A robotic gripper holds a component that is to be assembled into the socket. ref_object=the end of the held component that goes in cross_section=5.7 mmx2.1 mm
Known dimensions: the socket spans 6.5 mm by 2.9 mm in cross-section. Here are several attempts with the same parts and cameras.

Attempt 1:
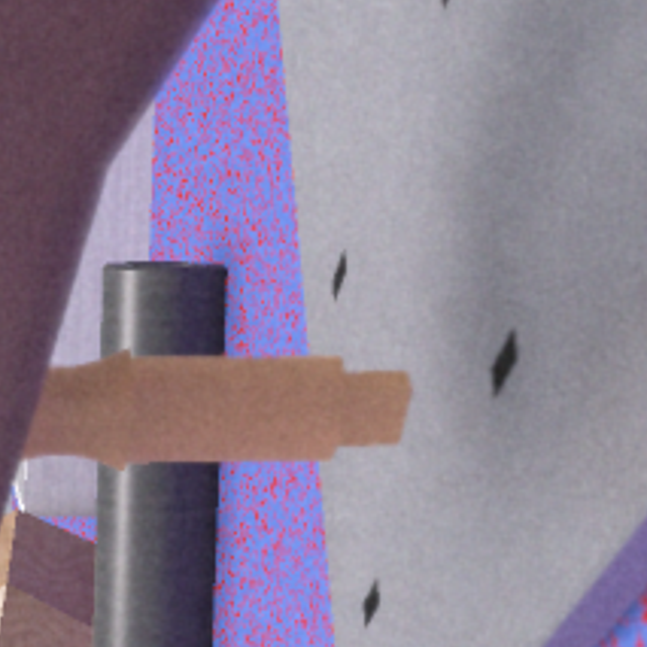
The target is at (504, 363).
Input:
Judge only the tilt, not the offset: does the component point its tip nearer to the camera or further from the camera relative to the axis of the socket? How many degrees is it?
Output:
further, 0.3 degrees
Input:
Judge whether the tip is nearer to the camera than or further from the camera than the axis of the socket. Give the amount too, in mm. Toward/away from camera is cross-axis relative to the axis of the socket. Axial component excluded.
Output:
nearer, 2.6 mm
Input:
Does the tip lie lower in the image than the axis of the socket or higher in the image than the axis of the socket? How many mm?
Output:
lower, 3.4 mm

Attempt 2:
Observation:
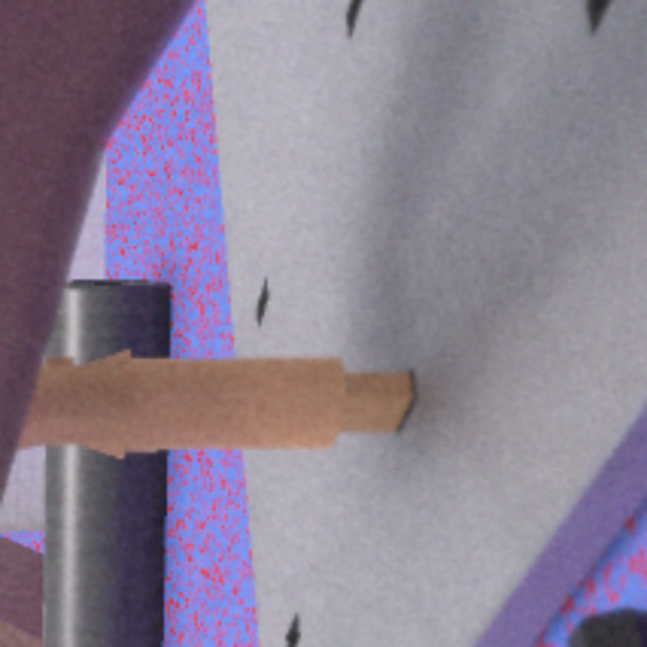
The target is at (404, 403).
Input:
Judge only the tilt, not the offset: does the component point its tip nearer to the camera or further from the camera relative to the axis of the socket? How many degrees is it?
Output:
0.0 degrees
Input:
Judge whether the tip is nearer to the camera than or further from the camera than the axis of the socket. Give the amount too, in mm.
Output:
0.0 mm
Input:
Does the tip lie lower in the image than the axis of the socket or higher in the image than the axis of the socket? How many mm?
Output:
0.0 mm

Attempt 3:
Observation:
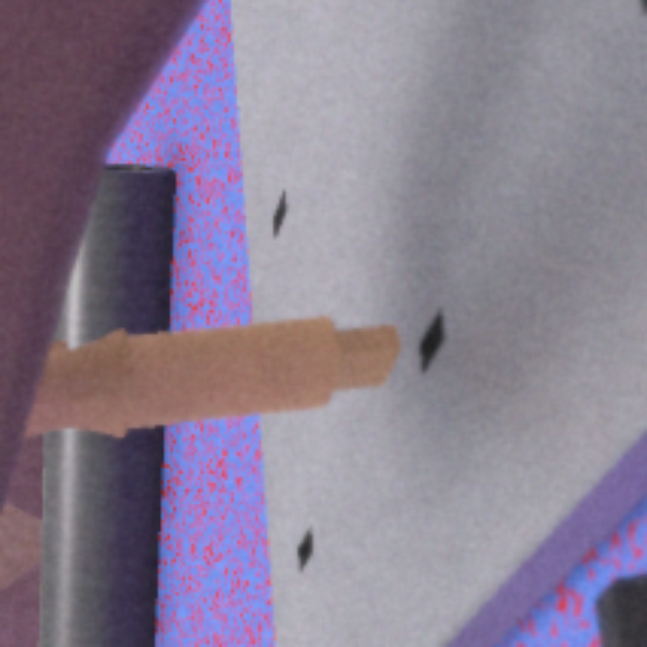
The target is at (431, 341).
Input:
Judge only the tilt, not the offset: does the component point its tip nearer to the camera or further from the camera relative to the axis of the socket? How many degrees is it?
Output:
further, 4.1 degrees
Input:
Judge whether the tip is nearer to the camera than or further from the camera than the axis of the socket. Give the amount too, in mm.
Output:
nearer, 0.7 mm
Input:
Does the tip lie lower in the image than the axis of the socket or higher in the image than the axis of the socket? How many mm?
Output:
lower, 1.0 mm

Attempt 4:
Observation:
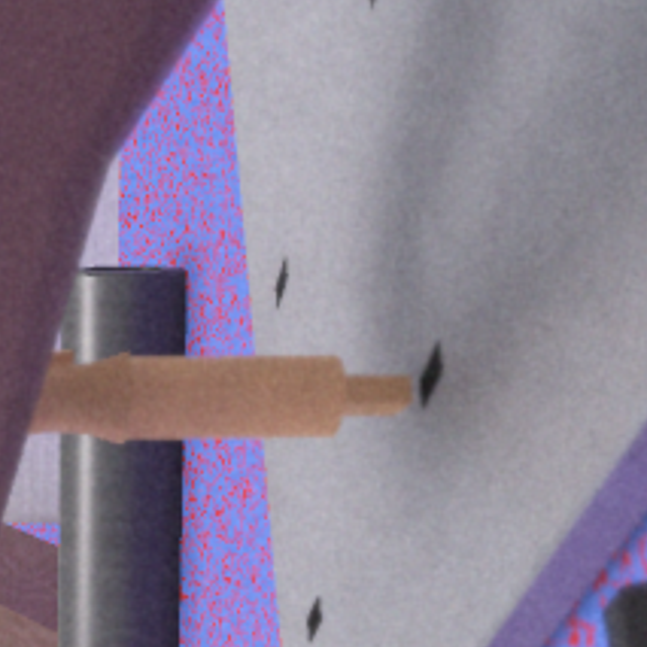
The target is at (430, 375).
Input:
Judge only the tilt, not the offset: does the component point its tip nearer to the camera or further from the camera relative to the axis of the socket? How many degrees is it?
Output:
nearer, 0.3 degrees
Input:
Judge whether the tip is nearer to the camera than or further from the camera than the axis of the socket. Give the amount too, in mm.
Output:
further, 2.7 mm
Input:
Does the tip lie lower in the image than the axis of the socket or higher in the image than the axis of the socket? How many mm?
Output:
lower, 1.5 mm

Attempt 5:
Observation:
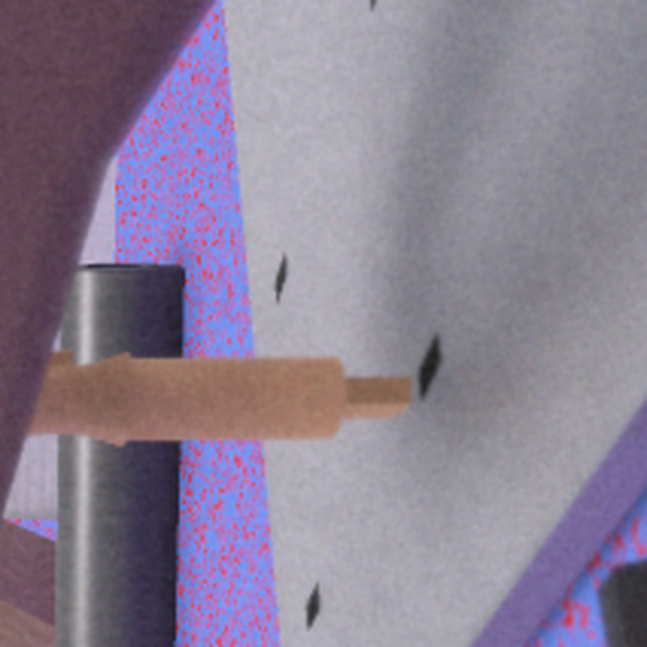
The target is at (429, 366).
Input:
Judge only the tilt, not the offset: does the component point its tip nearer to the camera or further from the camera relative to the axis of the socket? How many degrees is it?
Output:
0.0 degrees
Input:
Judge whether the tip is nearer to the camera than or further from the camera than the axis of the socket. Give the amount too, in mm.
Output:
nearer, 1.3 mm
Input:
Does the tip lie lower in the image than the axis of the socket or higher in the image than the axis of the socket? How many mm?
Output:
lower, 2.4 mm

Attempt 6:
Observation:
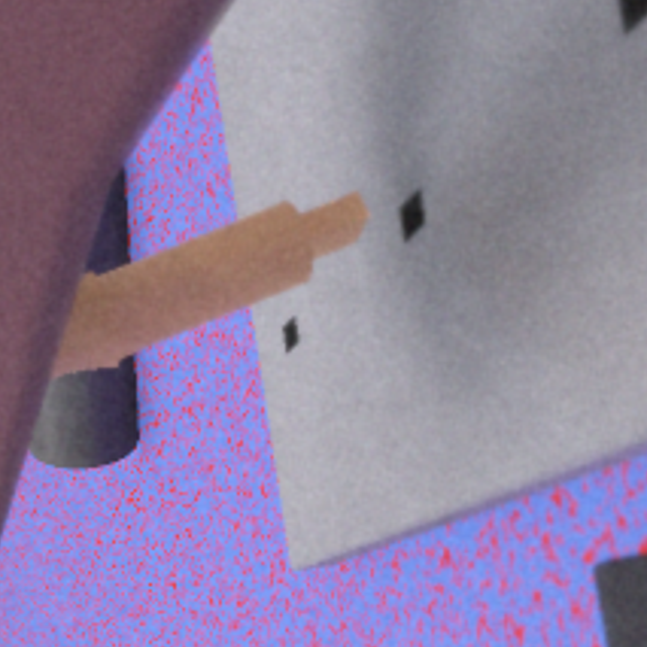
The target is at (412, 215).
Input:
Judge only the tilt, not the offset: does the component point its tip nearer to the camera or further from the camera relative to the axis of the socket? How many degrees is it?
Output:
further, 3.4 degrees
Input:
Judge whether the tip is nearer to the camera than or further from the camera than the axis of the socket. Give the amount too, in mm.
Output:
nearer, 1.5 mm
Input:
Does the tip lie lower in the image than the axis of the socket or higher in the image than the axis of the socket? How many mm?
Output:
higher, 0.5 mm

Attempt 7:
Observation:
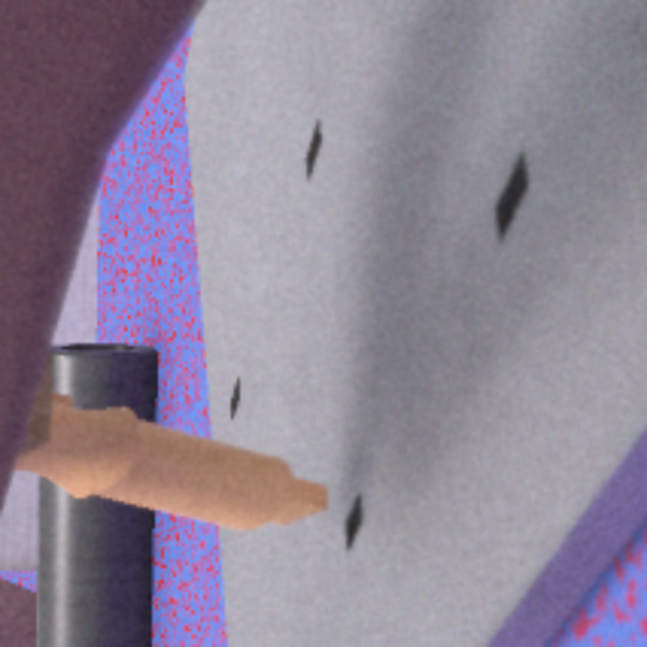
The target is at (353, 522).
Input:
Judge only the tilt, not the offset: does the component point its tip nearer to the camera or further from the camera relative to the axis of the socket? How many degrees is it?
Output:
further, 27.0 degrees
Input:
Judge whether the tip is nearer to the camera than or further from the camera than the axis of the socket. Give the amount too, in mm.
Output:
further, 1.1 mm
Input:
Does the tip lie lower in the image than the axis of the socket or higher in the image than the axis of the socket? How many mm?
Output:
higher, 1.4 mm

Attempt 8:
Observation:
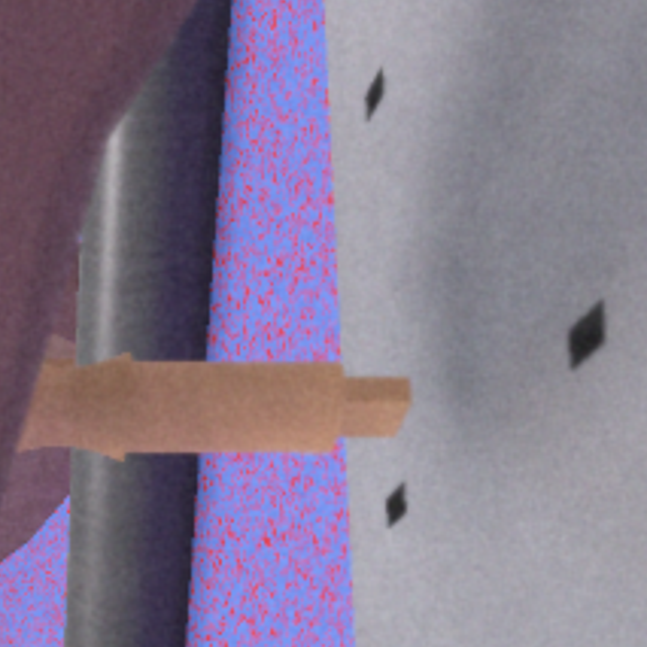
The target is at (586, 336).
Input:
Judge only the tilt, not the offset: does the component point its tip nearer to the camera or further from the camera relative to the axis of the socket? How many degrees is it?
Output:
nearer, 0.3 degrees
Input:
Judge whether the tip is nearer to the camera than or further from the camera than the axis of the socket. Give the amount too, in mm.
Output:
further, 24.4 mm
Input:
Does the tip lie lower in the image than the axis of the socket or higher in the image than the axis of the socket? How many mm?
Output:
lower, 4.9 mm
